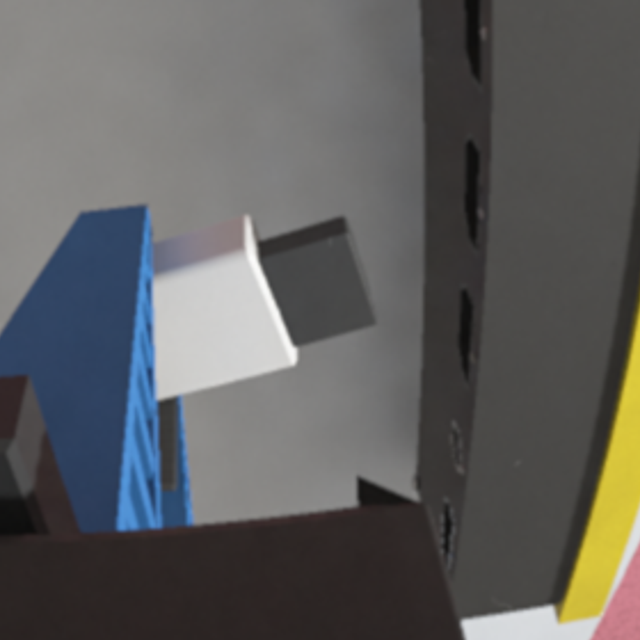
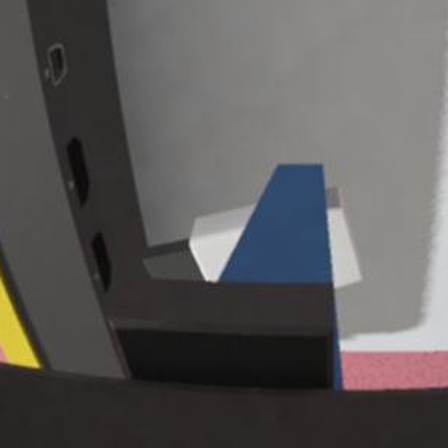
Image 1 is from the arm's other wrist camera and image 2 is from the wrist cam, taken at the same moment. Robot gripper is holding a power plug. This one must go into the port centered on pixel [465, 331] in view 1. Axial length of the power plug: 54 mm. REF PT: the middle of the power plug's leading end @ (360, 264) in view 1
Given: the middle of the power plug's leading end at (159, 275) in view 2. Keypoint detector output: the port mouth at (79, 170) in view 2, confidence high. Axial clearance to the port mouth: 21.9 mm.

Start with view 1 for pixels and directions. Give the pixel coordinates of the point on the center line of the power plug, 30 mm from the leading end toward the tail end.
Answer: (190, 313)
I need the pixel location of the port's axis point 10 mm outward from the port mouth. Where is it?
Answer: (415, 337)
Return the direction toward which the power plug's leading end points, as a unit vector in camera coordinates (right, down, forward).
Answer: [0.93, -0.30, -0.22]
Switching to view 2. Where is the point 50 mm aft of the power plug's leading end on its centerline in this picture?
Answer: (334, 237)
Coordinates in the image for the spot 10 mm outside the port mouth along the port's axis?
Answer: (112, 170)
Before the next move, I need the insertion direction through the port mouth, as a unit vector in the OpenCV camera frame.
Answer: [-1.00, 0.02, -0.04]
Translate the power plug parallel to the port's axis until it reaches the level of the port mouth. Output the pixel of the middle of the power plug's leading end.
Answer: (87, 274)
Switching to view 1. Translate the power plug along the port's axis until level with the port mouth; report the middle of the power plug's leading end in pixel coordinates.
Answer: (488, 250)
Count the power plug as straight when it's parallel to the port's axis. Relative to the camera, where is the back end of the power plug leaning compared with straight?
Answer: Away from the camera
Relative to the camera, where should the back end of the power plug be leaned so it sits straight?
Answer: Toward the camera
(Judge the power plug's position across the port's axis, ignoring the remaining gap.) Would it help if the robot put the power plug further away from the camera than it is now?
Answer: Yes
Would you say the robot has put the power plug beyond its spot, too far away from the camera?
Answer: No
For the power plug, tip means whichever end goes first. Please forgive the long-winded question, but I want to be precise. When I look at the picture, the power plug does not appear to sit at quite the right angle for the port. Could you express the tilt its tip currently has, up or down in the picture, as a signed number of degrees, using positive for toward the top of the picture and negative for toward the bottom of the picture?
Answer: +10.4°
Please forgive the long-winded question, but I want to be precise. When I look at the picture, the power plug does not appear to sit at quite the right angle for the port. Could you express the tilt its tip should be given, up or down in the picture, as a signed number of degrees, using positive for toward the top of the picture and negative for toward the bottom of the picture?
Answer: -10.4°
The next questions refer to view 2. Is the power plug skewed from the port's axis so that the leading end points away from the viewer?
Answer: Yes
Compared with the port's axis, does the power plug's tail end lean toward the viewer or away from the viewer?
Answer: Toward
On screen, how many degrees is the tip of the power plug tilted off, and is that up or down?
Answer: 11.7°, down
